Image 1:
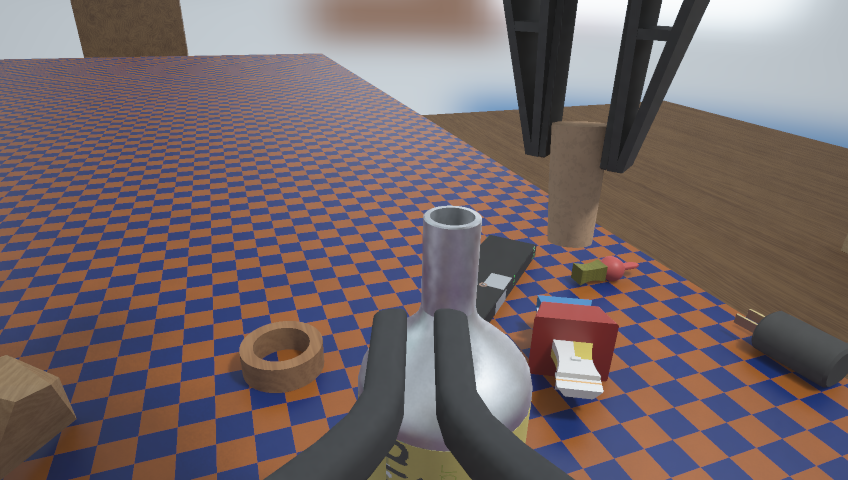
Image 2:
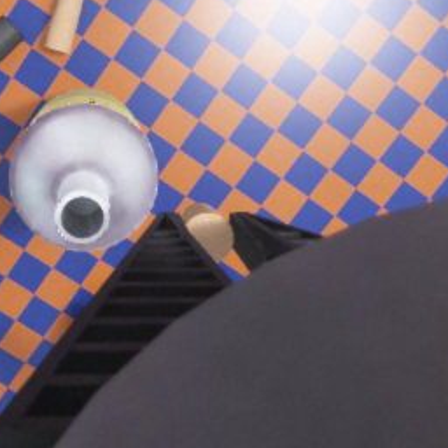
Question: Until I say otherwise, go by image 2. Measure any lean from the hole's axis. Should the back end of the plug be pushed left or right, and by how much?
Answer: Right, 3°
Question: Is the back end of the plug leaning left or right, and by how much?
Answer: Left, 3°
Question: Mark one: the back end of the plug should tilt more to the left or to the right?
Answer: right
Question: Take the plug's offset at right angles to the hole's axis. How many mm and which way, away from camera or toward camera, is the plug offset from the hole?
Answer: 10.1 mm away from the camera.
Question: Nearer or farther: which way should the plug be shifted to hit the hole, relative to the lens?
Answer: Nearer
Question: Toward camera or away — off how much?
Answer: 10.1 mm away from the camera.
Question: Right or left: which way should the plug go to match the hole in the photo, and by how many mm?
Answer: Left, 32.0 mm
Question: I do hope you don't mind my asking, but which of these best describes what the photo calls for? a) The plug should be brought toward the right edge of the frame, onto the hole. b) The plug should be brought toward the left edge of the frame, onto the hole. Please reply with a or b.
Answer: b
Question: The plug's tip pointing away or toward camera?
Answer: away
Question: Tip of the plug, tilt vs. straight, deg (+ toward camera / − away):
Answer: -7°
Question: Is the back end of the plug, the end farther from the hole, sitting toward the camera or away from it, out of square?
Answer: Toward the camera
